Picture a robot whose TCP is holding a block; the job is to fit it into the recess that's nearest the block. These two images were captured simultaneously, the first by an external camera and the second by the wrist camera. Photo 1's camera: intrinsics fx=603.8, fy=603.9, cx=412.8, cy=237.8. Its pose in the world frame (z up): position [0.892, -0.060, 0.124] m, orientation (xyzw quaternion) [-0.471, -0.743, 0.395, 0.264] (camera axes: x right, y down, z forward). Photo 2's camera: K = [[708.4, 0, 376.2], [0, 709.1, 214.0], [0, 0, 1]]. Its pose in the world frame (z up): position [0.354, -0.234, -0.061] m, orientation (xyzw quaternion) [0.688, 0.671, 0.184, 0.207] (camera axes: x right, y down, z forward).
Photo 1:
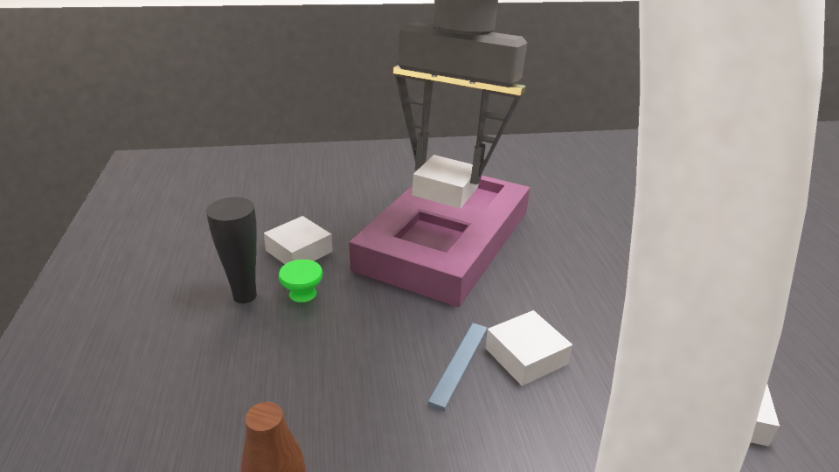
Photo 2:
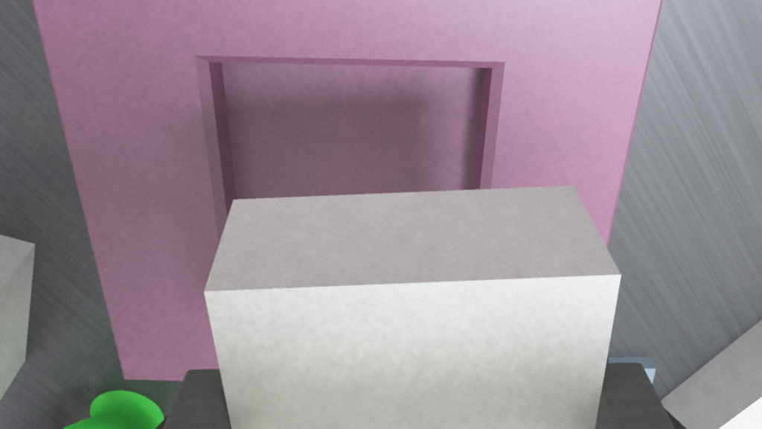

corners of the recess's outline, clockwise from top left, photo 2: [206, 65], [493, 71], [469, 297], [233, 292]

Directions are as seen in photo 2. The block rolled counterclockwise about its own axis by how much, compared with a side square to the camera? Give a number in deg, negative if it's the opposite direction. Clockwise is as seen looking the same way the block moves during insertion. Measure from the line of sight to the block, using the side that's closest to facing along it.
-3

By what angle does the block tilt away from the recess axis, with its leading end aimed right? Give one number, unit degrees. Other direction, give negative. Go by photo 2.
-2

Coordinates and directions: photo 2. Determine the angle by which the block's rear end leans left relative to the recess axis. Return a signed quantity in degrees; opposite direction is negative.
-2
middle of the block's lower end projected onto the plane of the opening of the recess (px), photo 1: [443, 231]
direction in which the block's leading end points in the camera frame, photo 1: [-0.07, 0.84, 0.54]
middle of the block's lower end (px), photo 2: [406, 325]
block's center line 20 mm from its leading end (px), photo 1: [447, 171]

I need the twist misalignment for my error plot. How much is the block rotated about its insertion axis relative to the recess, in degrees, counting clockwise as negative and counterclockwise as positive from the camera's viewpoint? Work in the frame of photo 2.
3°

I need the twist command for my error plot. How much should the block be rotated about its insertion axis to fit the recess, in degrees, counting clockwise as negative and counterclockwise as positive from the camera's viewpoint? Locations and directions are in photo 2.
-3°
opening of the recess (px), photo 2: [350, 192]
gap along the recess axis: 44.6 mm
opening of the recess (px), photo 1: [431, 229]
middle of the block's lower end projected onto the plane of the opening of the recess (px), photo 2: [403, 184]
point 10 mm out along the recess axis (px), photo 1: [432, 220]
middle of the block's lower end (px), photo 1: [445, 190]

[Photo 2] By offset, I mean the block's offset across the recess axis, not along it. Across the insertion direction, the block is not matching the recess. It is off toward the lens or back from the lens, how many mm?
Toward the lens, 2.6 mm.

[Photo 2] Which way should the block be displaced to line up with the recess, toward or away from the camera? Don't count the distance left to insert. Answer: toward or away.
away

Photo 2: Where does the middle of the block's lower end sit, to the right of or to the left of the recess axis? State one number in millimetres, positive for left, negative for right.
-11.1

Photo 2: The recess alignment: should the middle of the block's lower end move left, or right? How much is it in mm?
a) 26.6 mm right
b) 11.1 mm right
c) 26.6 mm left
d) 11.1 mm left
d
